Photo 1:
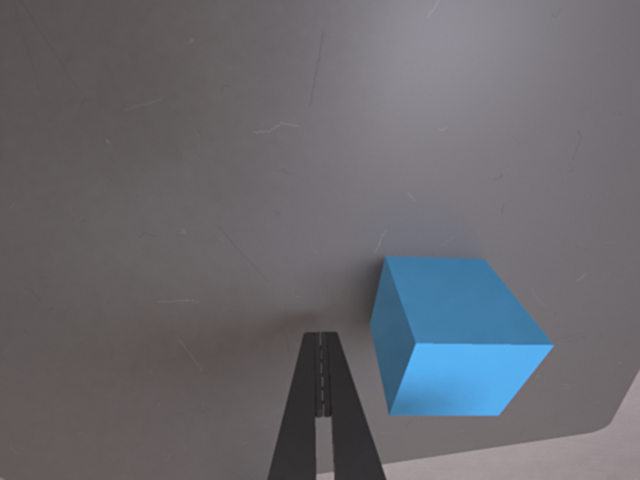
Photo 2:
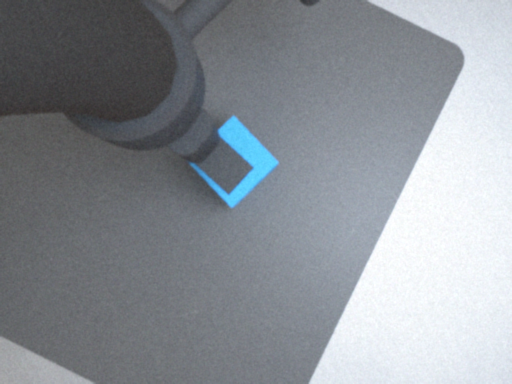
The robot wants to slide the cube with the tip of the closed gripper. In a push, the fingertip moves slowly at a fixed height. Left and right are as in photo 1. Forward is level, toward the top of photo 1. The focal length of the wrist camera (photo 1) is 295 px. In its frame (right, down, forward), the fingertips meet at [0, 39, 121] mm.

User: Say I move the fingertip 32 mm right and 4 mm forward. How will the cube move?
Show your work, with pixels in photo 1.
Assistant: The push goes from [320, 334] to [398, 325].
In photo 1, it goes mostly right.
The center of mass is at [439, 332]. Projected to the push's height, it's at [434, 321].
The push's line passes through the center of mass.
Pushing right, through the center of mass, slides it with almost no turn.
Answer: It slides along with almost no turn.

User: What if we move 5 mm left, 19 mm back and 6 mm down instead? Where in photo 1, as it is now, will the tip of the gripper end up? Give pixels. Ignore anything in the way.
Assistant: [308, 350]

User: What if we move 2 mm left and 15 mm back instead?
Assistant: [315, 356]

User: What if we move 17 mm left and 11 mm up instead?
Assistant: [276, 359]

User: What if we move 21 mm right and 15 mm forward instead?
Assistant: [375, 307]
